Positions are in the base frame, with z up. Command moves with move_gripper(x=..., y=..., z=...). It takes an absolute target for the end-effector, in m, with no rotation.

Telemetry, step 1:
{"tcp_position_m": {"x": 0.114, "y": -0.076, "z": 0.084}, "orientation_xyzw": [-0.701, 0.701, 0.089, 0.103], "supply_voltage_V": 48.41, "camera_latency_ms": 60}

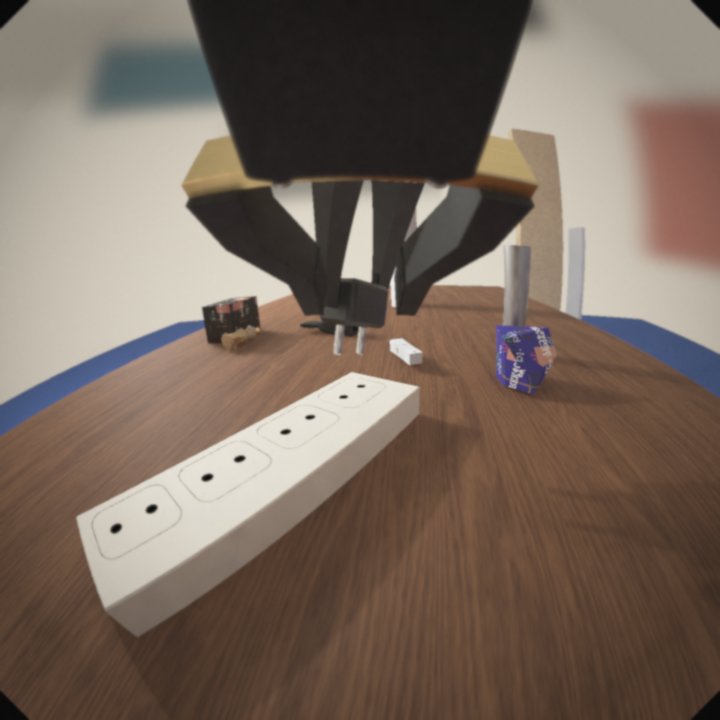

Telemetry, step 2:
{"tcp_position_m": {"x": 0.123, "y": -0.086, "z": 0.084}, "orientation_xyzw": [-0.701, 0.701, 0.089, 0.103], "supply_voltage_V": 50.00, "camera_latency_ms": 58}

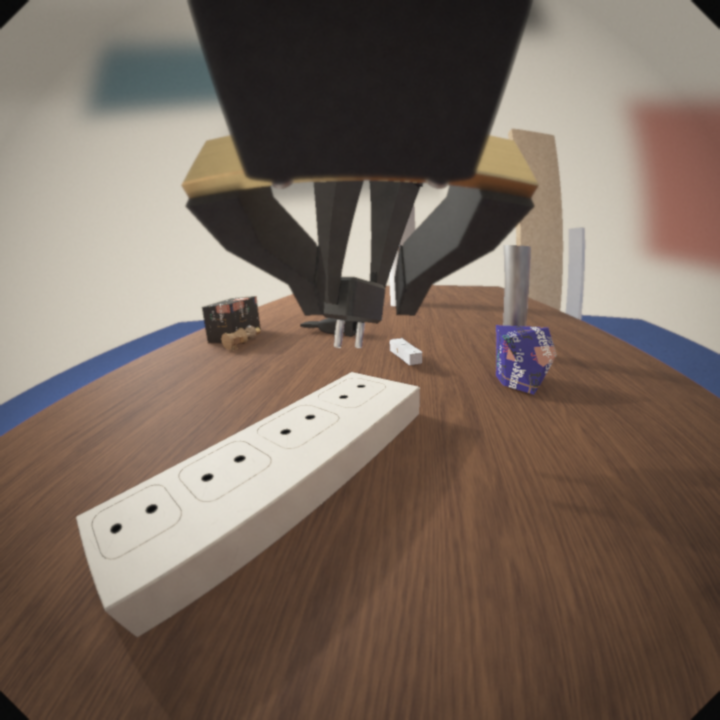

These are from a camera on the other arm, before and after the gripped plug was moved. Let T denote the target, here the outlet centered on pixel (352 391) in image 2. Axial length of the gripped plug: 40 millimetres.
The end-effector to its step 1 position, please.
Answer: move_gripper(x=0.114, y=-0.076, z=0.084)

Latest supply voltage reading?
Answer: 50.00 V
